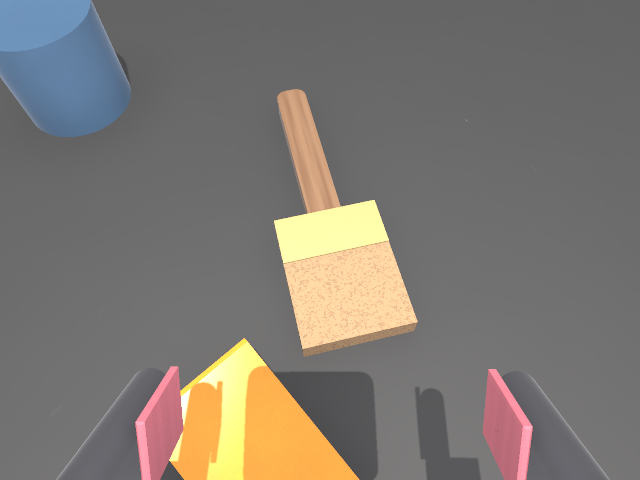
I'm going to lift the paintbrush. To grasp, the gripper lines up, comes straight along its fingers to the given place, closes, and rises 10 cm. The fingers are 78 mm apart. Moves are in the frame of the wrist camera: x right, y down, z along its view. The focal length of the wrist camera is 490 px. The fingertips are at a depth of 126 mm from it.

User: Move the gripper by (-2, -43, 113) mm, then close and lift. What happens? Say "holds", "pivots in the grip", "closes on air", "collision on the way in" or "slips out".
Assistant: closes on air

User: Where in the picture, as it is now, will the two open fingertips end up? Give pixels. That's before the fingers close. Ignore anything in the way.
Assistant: (241, 235) and (401, 235)

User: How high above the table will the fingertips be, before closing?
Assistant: 25 mm
